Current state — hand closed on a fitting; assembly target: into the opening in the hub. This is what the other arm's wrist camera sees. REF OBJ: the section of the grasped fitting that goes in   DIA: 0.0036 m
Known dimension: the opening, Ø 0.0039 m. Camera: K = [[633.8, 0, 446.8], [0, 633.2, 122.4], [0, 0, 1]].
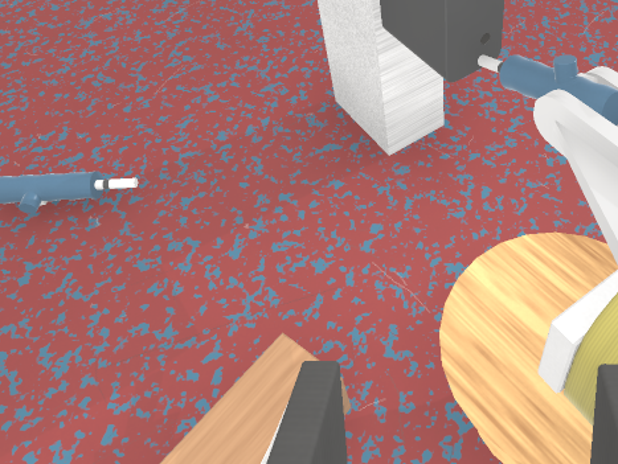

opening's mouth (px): [485, 38]
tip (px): [482, 60]
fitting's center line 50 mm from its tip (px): [607, 107]
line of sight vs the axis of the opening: 54°
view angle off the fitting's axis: 43°
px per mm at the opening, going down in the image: 3.3
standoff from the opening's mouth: 1.4 mm
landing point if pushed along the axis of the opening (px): [479, 58]
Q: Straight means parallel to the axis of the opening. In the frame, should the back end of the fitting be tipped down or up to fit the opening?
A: down
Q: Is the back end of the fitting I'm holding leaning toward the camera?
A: Yes.
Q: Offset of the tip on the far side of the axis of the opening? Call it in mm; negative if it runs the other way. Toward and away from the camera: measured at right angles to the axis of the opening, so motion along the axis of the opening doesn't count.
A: 3.5
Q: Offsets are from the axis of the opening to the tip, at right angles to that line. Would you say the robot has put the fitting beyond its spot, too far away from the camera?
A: Yes
